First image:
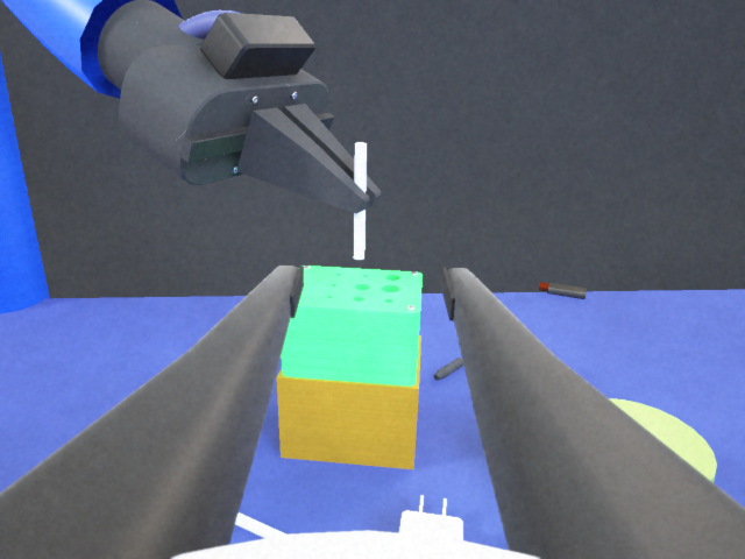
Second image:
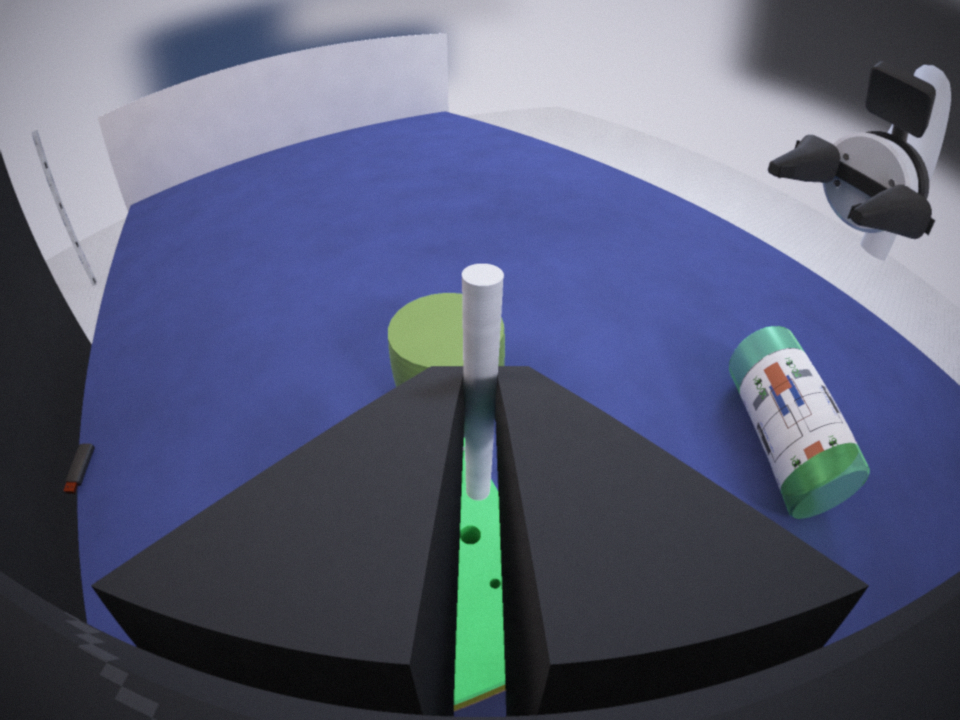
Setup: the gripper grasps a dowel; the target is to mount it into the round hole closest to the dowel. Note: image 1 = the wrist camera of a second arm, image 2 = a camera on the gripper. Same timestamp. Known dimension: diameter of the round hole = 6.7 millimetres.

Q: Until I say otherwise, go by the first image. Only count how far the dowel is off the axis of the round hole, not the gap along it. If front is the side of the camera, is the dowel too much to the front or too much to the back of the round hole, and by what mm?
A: Too much to the front, 2.8 mm.

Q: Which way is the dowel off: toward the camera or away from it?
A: Toward the camera, 2.8 mm.

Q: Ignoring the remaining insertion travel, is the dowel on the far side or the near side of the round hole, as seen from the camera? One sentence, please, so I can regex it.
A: It is on the near side.
